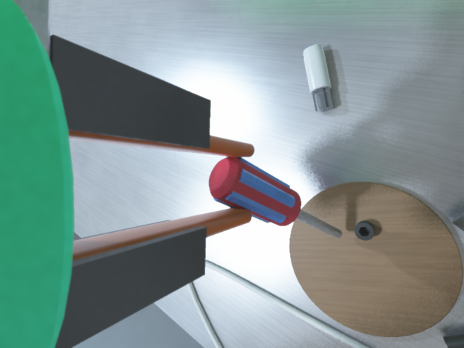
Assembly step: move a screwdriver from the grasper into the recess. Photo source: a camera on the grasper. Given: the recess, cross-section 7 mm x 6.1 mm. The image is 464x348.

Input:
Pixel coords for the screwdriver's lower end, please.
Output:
(338,234)
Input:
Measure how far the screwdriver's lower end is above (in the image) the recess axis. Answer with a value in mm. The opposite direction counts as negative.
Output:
-2.9
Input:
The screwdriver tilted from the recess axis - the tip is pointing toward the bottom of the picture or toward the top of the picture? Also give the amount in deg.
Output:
23° down
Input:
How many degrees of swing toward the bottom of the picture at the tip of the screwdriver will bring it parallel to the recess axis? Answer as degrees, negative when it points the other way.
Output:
-23
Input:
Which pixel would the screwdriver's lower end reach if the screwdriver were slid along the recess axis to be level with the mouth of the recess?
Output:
(339,233)
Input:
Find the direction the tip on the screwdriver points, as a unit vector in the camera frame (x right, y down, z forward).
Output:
[0.77, 0.40, 0.50]
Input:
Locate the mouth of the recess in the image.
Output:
(364,231)
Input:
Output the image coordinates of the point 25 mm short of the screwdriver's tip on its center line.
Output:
(316,223)
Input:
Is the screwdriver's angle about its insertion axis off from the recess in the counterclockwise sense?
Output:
No.
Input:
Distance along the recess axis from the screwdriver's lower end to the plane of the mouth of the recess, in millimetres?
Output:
Can't tell exactly when looking along the axis: roughly 0 to 11 mm. A look from the side would help.
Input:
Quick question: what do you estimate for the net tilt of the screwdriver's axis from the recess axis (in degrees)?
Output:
33
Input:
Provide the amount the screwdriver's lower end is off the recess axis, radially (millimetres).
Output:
15.6
